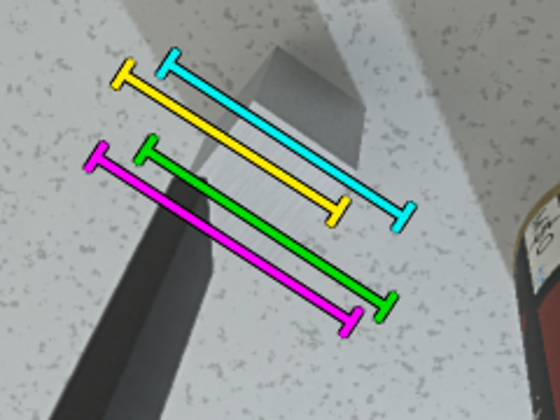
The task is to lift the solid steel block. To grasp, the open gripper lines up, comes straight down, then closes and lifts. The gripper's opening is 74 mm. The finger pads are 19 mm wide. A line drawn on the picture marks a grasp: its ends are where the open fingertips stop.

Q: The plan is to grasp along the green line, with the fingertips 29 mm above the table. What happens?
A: It's held firmly, and lifts cleanly.
